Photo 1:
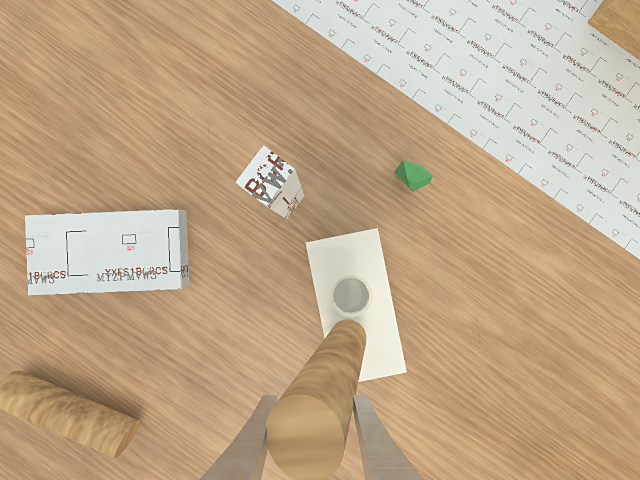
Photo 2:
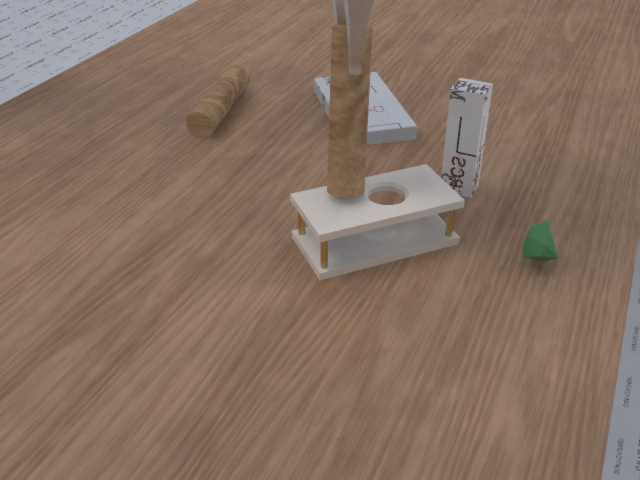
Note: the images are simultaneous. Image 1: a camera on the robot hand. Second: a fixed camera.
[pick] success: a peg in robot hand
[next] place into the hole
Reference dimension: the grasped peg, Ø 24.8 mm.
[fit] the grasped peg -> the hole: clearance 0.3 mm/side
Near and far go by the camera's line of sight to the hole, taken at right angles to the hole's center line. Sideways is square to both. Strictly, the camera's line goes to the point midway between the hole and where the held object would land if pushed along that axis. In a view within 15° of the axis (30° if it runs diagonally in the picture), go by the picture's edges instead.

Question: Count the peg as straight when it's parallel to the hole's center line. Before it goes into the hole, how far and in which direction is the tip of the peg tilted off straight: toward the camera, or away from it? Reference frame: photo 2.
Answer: 14° toward the camera
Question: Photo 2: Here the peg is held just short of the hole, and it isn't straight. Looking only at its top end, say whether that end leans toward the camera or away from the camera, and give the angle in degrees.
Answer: Away from the camera, 14°
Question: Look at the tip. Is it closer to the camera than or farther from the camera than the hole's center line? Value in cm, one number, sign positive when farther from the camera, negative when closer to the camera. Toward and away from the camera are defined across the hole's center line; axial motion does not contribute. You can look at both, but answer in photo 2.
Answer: -0.47
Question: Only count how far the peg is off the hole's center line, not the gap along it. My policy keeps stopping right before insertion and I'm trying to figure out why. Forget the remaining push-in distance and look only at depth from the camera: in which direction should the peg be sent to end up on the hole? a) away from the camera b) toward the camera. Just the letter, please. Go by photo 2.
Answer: a
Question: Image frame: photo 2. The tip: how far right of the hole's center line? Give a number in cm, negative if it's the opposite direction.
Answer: -2.75
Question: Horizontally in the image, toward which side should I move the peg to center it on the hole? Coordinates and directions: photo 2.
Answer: The right.
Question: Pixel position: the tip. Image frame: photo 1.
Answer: [348, 337]
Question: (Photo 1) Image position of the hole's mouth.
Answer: [351, 296]
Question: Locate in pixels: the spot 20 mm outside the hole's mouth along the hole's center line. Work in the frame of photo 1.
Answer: [355, 303]
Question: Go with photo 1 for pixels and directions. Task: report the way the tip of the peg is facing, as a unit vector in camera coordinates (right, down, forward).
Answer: [0.23, 0.08, 0.97]
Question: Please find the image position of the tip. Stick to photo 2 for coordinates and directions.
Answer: [345, 191]
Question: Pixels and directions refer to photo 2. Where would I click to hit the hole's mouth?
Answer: [386, 193]
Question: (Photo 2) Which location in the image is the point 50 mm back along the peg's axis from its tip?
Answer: [348, 116]
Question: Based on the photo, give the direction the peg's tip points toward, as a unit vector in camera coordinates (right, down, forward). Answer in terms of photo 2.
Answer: [-0.03, 0.93, 0.37]
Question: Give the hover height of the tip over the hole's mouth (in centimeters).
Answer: 0.32 cm
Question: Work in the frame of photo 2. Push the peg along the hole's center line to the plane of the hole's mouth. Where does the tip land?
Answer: [345, 195]
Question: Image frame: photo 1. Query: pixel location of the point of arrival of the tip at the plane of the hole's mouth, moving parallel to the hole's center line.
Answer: [348, 335]
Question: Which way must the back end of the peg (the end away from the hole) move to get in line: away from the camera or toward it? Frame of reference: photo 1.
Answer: Away from the camera
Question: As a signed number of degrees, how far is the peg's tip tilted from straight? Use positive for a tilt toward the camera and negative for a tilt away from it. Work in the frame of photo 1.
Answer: -9°
